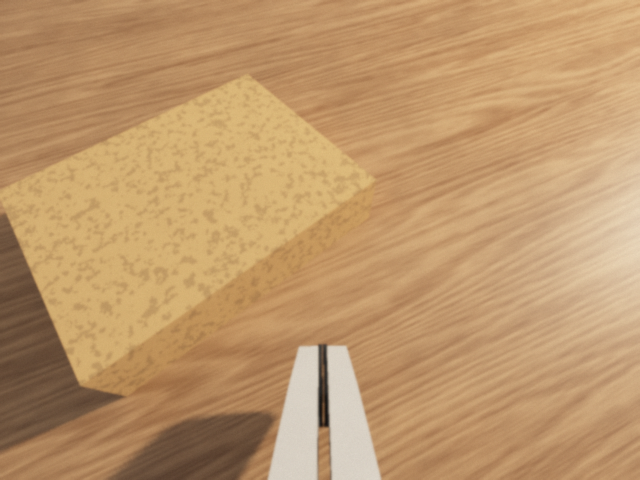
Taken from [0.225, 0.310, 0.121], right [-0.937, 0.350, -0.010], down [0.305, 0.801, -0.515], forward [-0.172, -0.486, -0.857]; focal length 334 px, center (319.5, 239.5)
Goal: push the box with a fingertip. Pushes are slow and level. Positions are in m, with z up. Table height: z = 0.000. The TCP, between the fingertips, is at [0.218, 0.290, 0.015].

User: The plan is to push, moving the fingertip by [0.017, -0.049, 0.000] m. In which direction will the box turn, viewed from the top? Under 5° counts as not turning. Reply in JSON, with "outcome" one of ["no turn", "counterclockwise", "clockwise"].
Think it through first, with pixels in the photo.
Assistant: The push goes from [322, 358] to [230, 246].
In the photo, it goes mostly up.
The center of mass is at [198, 205]. Projected to the push's height, it's at [196, 201].
The push's line passes through the center of mass.
Pushing up, through the center of mass, slides it with almost no turn.
Answer: {"outcome": "no turn"}
